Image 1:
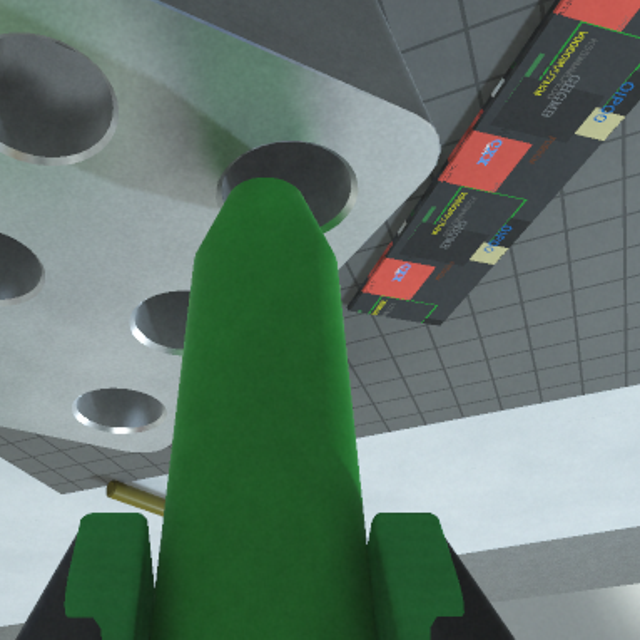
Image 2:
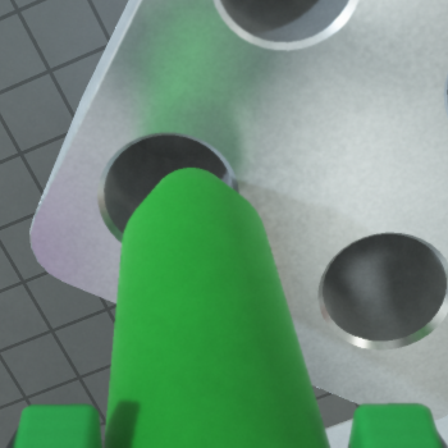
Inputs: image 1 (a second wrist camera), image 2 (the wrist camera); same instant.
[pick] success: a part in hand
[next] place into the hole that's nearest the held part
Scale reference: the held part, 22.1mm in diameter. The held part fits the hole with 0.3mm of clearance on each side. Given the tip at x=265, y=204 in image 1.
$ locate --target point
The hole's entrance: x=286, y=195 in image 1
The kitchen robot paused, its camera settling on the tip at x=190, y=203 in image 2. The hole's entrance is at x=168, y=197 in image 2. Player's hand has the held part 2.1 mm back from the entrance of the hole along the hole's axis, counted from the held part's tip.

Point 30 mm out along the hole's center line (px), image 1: x=304, y=354
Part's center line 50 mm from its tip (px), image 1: x=263, y=555
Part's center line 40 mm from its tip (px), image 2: x=209, y=389
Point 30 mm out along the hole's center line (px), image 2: x=160, y=324
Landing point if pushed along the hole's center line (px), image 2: x=190, y=197
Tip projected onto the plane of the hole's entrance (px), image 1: x=264, y=196
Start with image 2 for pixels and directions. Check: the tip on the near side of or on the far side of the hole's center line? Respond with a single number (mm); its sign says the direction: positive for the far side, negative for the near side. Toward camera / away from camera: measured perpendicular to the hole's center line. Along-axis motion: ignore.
-0.2
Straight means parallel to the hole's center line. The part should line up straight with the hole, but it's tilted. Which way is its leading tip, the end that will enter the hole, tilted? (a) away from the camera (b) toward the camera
a
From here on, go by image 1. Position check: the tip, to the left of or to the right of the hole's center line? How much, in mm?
Left, 3.8 mm
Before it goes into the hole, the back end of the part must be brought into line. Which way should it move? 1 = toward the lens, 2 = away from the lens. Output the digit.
1
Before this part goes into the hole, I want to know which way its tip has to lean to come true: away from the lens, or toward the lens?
Away from the lens
